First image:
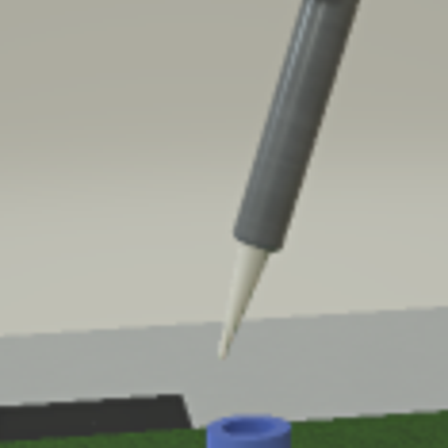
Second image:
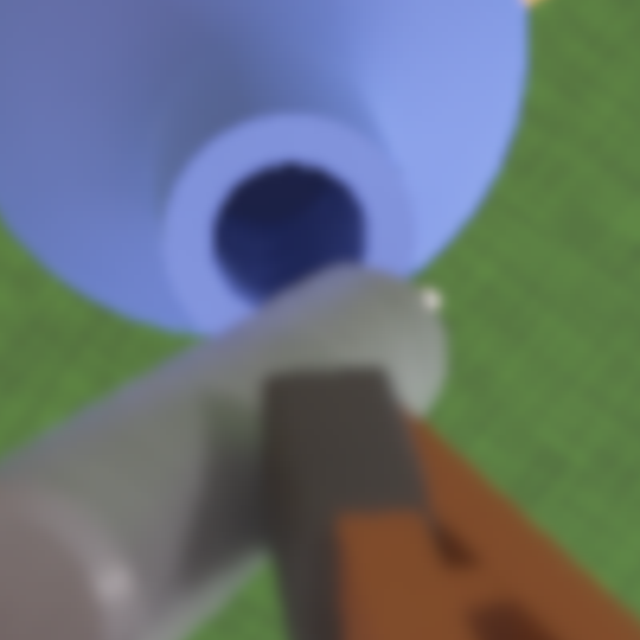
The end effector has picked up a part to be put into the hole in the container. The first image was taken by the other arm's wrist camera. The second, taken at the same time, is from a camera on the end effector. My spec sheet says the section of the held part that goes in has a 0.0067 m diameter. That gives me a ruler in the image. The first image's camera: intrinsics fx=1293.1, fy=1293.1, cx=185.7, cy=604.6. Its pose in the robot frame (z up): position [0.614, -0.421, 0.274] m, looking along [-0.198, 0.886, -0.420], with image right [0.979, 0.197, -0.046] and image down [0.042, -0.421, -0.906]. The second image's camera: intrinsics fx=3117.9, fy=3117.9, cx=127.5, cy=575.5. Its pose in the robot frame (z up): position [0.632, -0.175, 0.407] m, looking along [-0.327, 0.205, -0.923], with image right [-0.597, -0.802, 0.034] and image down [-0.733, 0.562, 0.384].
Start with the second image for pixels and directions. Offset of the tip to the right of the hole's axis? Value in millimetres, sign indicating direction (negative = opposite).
7.7

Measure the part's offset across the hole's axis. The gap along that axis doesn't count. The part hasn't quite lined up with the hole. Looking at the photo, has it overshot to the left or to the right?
It has overshot to the right.

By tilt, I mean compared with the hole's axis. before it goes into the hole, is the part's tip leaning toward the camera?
no

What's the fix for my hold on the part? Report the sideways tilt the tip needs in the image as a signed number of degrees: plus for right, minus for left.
-12°

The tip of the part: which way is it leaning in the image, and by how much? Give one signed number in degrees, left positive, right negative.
-12°
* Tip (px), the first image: [220, 359]
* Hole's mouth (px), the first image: [248, 427]
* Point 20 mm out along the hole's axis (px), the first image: [246, 335]
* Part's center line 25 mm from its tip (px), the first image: [257, 240]
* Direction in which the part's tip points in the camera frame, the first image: [-0.29, 0.90, 0.34]
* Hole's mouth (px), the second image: [289, 238]
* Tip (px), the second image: [427, 300]
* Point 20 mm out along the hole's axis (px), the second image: [314, 324]
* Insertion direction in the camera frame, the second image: [-0.03, -0.38, 0.92]
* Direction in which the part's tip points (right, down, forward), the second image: [0.26, -0.21, 0.94]
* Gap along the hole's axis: 16.6 mm
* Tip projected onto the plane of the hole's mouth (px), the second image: [399, 231]
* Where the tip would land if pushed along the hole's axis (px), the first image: [223, 436]

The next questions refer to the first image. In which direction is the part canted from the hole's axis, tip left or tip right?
Left

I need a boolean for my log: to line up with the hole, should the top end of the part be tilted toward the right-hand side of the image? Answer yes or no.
no
